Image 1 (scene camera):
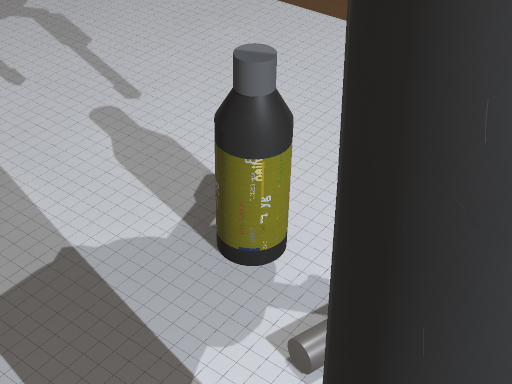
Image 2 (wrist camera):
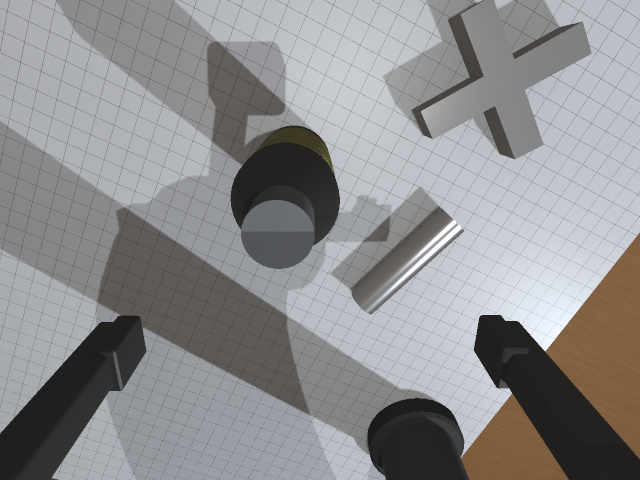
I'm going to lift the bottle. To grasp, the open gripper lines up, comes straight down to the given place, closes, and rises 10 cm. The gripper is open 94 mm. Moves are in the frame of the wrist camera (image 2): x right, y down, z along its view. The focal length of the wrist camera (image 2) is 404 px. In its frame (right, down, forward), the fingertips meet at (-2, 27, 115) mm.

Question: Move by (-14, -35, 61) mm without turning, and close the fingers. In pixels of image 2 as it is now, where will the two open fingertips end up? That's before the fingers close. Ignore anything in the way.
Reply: (173, 221) and (389, 221)

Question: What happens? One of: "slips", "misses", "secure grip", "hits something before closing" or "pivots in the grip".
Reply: secure grip
